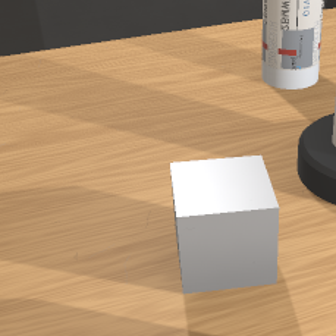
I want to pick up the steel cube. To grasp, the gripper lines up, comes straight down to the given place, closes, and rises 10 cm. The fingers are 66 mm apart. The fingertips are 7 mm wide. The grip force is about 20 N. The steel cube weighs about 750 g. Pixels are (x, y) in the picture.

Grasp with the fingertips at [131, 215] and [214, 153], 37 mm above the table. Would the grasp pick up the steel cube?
No.
